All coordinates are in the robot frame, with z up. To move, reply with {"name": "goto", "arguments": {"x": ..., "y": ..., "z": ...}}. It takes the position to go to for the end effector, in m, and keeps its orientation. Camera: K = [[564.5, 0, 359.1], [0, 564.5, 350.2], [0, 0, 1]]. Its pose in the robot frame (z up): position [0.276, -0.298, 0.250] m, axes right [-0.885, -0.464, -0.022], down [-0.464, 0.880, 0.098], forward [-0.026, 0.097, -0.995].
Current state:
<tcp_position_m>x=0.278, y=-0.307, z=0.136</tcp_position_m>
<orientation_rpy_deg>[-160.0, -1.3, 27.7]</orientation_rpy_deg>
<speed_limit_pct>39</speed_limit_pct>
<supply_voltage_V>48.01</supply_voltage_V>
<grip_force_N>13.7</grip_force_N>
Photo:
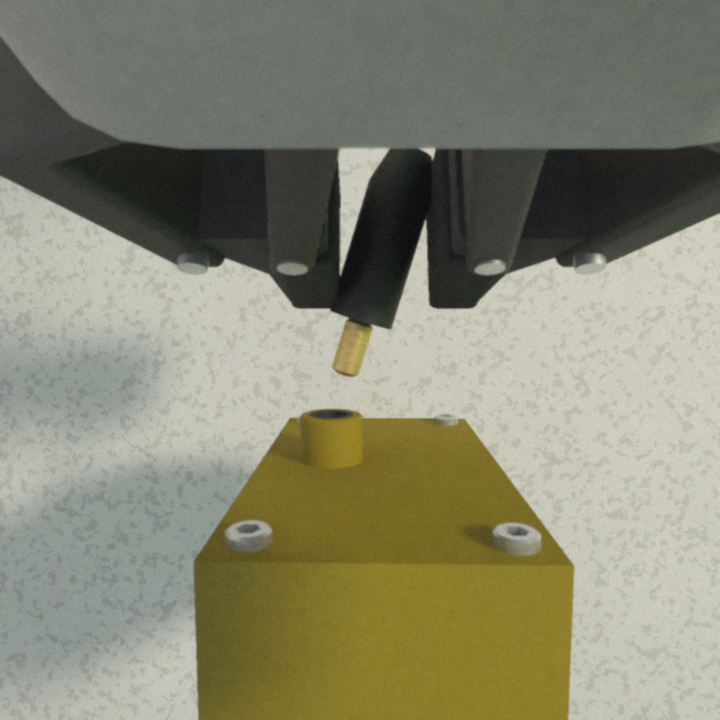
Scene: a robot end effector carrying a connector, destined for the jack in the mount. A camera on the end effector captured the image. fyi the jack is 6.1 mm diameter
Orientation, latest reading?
[-160.0, -1.3, 27.7]
